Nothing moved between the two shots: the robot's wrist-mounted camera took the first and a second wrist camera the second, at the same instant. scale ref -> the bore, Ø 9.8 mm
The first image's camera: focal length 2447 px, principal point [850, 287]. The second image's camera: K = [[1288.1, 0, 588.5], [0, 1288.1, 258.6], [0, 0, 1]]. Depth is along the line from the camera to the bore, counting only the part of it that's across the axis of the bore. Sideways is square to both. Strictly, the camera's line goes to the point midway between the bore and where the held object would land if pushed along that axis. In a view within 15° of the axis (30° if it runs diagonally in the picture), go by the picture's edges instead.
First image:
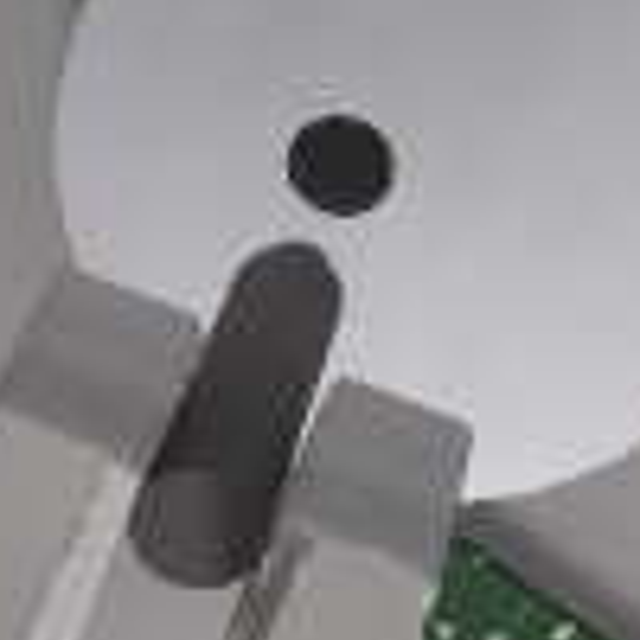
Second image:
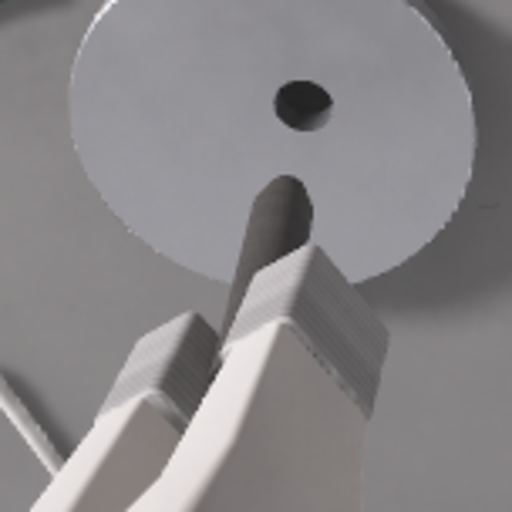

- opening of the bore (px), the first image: [340, 166]
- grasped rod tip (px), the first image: [297, 271]
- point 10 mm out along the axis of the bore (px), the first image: [325, 206]
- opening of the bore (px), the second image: [303, 106]
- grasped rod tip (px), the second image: [287, 190]
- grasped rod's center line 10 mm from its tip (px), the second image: [279, 228]
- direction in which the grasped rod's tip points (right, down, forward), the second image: [-0.07, -0.59, 0.80]
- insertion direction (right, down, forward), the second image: [-0.07, -0.59, 0.80]
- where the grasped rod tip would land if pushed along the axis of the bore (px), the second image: [305, 106]
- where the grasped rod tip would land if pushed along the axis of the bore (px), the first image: [339, 164]
